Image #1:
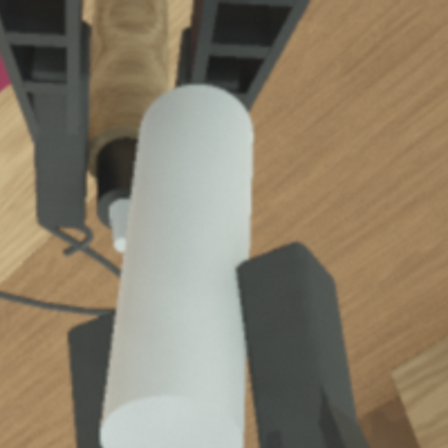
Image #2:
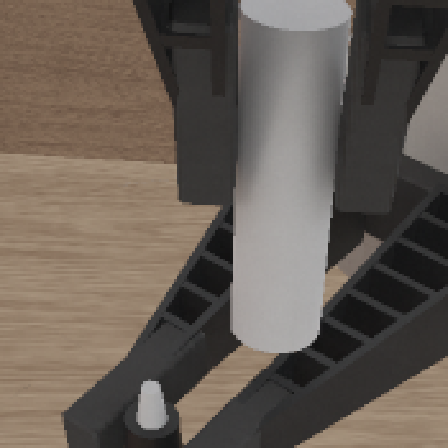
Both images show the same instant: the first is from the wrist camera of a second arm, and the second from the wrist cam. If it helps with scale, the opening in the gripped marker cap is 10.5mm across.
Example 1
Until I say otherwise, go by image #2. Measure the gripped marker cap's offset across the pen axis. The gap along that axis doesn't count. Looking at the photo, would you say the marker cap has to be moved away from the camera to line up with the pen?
No

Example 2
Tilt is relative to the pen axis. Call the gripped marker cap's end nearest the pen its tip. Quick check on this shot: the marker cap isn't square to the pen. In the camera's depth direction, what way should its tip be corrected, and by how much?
Away from the camera, 6°

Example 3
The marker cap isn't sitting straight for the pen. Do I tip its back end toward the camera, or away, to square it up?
Toward
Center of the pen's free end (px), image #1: [124, 245]
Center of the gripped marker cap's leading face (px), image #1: [195, 135]
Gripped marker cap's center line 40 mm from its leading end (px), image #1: [174, 398]
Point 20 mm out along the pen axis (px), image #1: [121, 363]
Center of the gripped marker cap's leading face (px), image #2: [275, 327]
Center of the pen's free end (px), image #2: [150, 387]
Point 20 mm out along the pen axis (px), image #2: [145, 275]
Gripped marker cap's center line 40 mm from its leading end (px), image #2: [292, 53]
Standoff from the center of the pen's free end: 2 mm
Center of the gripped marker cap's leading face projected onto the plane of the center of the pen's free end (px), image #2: [274, 336]
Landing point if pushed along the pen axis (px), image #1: [195, 125]
